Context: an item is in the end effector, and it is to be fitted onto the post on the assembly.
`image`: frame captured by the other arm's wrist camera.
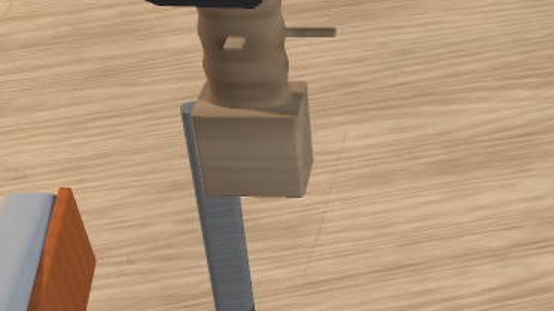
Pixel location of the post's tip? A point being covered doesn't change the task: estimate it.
[203, 105]
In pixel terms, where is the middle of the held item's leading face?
[259, 178]
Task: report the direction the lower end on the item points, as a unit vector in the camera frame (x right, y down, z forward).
[0.06, 0.82, 0.57]
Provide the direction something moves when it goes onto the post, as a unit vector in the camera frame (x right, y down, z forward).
[0.03, 0.75, 0.66]
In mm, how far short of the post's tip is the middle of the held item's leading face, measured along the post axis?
0.7 mm
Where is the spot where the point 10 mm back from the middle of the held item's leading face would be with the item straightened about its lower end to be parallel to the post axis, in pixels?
[251, 101]
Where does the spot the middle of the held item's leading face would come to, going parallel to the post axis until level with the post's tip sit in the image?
[260, 183]
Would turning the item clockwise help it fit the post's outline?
No.
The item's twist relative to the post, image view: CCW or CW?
CW
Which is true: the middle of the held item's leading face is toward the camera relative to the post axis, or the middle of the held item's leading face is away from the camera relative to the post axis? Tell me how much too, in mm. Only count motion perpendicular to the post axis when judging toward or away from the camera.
Toward, 15.1 mm
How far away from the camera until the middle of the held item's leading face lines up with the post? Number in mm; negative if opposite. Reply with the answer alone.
15.1
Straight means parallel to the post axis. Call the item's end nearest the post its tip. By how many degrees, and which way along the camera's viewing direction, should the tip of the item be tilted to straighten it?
7° away from the camera
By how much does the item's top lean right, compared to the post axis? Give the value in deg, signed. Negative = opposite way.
0
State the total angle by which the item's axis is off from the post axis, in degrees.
7 degrees
